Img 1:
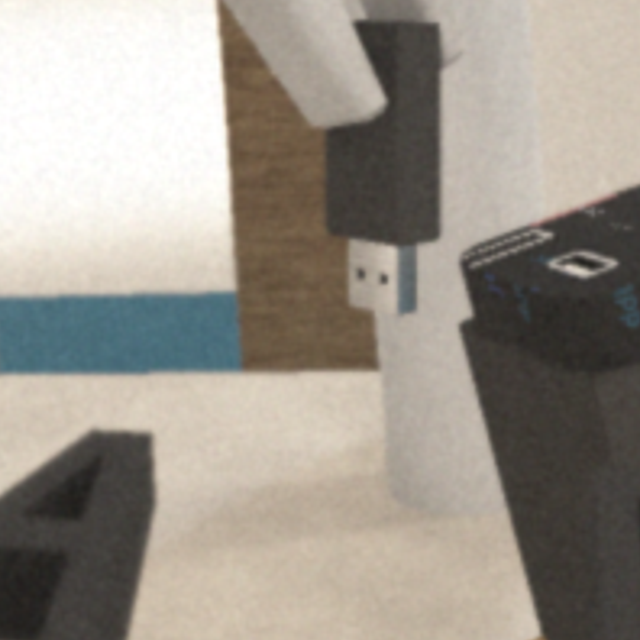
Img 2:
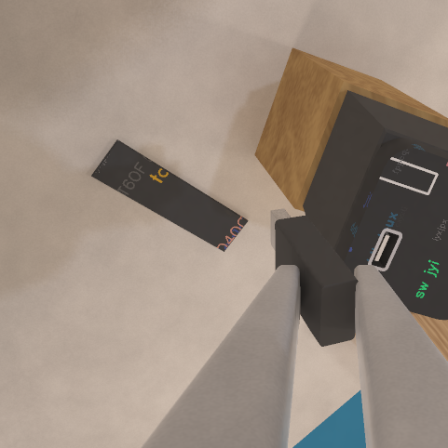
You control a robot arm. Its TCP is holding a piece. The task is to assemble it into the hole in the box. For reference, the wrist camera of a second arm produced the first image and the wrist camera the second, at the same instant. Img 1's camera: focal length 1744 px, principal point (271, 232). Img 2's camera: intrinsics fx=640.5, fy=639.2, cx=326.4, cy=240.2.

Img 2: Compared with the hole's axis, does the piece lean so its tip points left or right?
Left

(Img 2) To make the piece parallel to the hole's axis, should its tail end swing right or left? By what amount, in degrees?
Left, 11°

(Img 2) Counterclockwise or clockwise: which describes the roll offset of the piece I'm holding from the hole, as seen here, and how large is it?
Counterclockwise, 21°.

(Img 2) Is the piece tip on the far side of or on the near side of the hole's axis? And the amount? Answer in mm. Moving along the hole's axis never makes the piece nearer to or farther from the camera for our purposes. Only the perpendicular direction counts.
Near side, 23.9 mm

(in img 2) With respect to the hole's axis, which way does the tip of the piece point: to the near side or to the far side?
Near side

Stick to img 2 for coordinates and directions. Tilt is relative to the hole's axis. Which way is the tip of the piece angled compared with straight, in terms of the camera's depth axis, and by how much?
Toward the camera, 11°

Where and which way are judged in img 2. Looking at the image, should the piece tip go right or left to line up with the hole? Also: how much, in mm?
Right, 28.8 mm

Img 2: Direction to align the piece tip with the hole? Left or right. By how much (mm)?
Right, 28.8 mm
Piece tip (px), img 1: (382, 308)
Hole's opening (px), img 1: (582, 264)
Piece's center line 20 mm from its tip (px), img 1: (382, 189)
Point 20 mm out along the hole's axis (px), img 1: (554, 154)
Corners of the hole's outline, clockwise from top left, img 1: (552, 263), (577, 254), (612, 264), (586, 274)
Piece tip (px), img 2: (277, 226)
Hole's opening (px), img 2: (385, 250)
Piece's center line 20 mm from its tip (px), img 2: (300, 258)
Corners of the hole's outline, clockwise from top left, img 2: (385, 230), (399, 235), (384, 268), (370, 264)
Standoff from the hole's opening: 5.5 mm
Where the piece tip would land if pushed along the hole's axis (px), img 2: (276, 220)
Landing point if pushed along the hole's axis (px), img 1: (391, 339)
